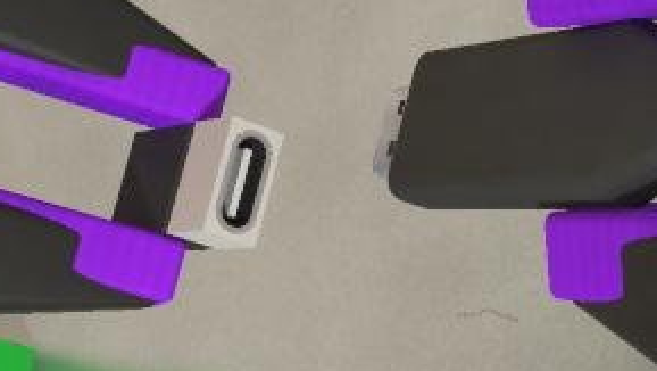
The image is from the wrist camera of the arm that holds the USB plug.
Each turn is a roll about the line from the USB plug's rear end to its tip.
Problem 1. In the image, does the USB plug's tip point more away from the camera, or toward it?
Away
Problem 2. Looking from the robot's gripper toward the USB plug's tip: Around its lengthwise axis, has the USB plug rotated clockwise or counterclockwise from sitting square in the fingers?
Clockwise
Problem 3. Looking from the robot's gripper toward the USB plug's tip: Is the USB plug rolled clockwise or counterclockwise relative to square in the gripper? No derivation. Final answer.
Clockwise
